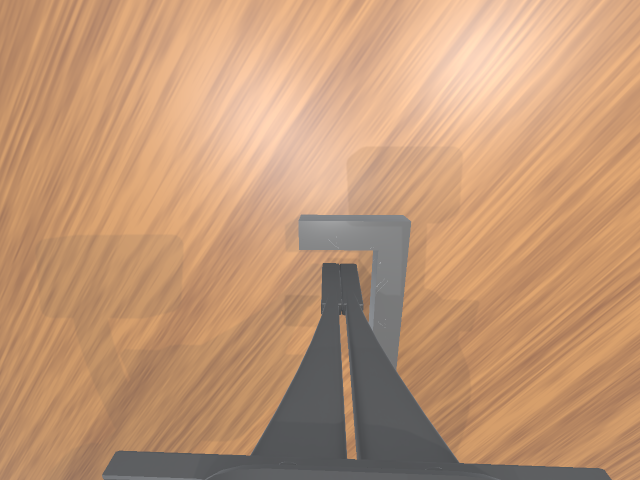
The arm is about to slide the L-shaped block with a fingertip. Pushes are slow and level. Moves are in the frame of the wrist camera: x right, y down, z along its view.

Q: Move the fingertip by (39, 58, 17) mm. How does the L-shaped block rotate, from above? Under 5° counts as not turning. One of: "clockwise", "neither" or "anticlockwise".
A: anticlockwise

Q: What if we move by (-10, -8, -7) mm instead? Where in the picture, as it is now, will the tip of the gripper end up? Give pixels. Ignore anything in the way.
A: (322, 256)

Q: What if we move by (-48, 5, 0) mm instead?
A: (260, 277)

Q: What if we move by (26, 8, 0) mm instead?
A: (382, 281)
